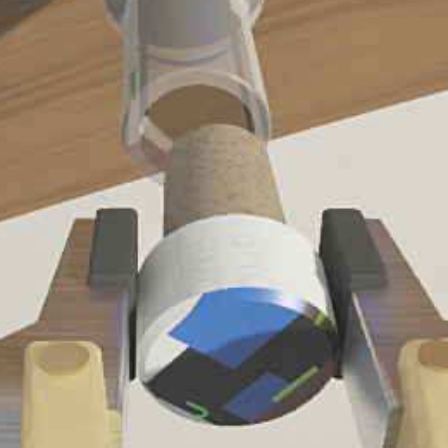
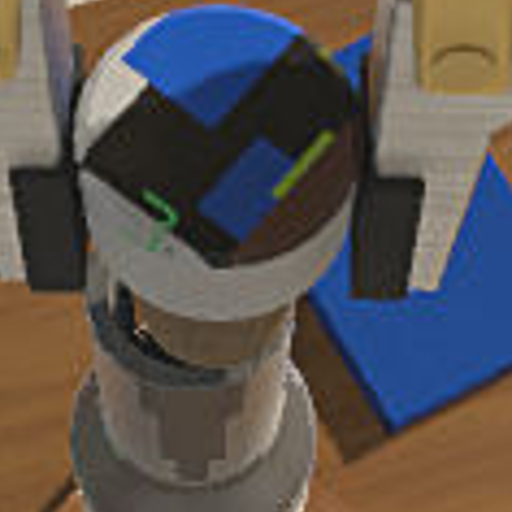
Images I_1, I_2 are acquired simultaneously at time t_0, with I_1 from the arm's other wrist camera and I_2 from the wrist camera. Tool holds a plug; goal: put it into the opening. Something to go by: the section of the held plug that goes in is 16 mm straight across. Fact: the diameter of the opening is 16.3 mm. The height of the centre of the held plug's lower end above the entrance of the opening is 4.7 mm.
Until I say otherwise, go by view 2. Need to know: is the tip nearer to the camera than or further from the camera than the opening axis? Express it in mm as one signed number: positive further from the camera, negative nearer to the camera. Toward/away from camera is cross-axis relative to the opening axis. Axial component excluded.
-2.6
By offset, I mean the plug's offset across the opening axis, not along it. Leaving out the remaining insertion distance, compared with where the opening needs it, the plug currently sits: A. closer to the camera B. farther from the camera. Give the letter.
A
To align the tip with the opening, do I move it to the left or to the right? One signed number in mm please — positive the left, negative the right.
2.5
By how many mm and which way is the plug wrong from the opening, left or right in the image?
2.5 mm right
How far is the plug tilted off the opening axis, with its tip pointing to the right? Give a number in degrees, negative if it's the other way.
0
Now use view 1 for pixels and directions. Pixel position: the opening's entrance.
(197, 134)
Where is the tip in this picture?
(217, 168)
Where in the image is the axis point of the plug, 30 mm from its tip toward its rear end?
(234, 323)
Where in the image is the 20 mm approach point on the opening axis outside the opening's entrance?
(205, 223)
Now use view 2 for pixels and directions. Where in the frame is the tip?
(216, 296)
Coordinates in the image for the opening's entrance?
(190, 289)
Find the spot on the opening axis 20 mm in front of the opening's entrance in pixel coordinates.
(188, 209)
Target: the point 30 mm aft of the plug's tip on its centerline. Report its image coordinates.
(219, 165)
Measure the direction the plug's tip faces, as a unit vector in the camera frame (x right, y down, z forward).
[-0.04, 0.30, 0.95]
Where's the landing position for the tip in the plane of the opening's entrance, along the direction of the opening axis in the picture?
(215, 313)
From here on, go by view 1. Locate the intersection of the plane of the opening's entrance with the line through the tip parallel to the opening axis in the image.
(215, 148)
